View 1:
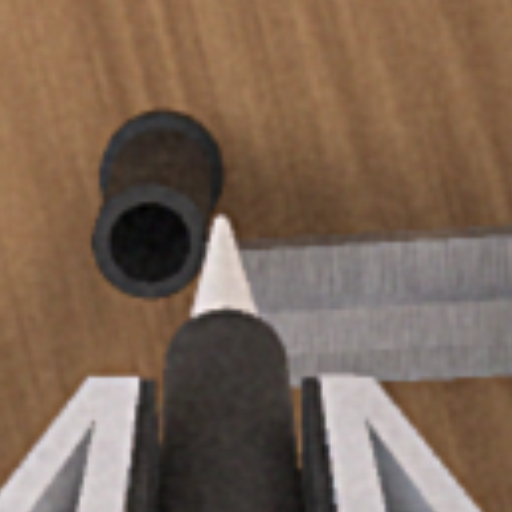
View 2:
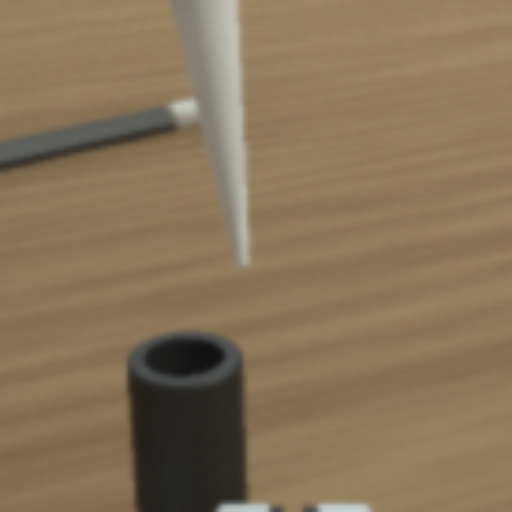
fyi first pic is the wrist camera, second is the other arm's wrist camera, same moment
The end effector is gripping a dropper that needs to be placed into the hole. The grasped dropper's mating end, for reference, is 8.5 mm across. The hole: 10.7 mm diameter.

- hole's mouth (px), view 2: (184, 356)
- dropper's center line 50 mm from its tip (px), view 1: (227, 416)
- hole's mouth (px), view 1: (149, 243)

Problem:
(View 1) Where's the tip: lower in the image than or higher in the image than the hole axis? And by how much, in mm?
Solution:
higher, 6.8 mm

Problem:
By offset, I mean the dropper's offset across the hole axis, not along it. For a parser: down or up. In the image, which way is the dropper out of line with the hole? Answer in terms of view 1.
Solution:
up
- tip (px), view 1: (221, 223)
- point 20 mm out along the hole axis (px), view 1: (142, 286)
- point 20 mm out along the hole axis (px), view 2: (177, 214)
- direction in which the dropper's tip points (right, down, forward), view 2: [0.13, 0.92, 0.37]

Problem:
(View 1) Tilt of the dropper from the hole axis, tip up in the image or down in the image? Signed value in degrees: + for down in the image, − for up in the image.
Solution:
-5.9

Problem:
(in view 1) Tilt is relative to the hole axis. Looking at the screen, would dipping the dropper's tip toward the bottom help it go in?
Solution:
Yes
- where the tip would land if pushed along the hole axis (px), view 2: (246, 386)
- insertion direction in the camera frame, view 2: [0.03, 0.94, 0.35]
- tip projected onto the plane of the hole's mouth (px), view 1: (221, 191)
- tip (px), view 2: (242, 263)
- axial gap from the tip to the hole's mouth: 16.8 mm

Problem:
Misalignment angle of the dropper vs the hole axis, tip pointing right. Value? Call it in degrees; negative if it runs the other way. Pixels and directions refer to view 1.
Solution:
-0.7
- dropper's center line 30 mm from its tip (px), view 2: (207, 25)

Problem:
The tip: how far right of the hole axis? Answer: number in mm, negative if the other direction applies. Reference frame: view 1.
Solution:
9.2
